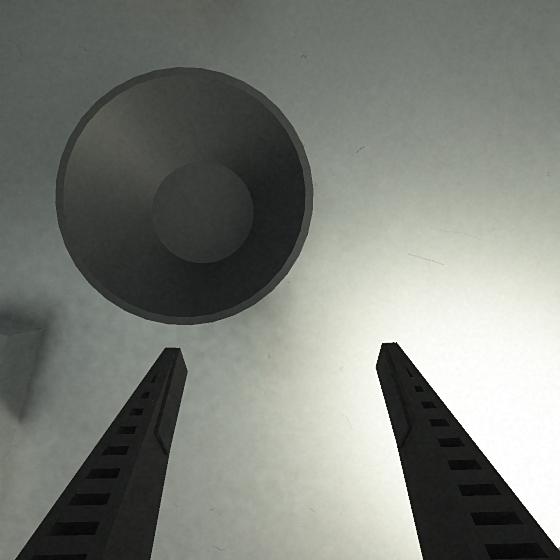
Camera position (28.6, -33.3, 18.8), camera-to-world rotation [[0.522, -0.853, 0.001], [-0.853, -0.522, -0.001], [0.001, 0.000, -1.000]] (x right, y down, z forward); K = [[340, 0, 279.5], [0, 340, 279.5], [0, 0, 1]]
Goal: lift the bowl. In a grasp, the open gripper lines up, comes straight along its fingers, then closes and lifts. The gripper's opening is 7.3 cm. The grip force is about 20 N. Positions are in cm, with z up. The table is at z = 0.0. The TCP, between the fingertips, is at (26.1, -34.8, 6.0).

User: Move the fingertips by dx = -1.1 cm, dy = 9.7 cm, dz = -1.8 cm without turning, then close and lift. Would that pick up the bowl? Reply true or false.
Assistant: false
